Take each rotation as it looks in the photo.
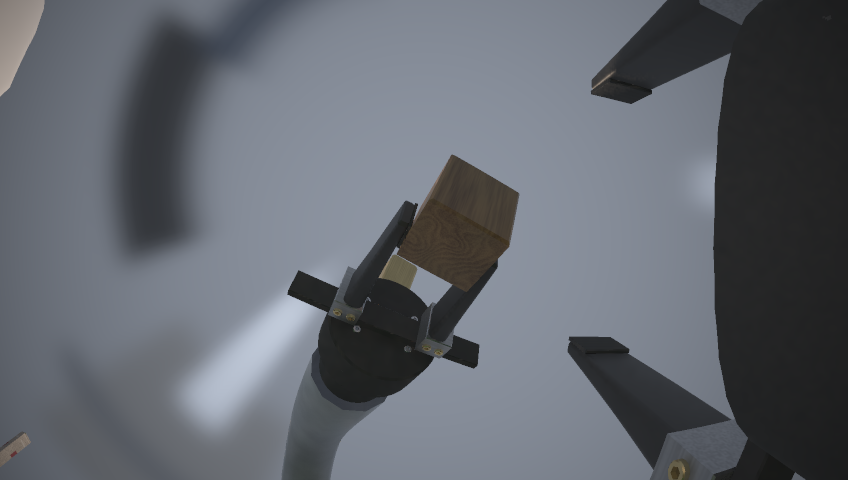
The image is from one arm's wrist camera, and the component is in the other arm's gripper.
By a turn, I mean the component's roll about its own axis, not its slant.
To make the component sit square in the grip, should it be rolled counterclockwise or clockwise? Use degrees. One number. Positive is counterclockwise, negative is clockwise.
7
